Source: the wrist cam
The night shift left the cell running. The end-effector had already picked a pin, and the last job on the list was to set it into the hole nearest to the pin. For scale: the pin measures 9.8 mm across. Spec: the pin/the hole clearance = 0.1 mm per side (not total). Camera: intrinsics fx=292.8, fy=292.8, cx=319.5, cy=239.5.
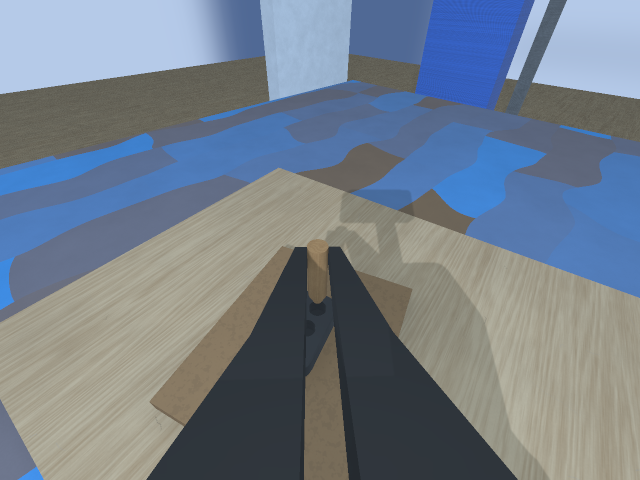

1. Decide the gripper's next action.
It's lined up and straight, so slide it straight in.
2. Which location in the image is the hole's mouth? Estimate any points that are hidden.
(317, 308)
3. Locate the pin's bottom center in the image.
(317, 300)
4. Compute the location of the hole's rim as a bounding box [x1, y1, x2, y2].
[308, 300, 326, 315]
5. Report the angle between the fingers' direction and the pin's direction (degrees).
74.6°
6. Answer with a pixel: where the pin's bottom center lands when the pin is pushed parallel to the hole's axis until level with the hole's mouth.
(317, 308)
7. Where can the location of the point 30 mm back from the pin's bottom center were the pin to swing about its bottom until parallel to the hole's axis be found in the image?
(317, 260)
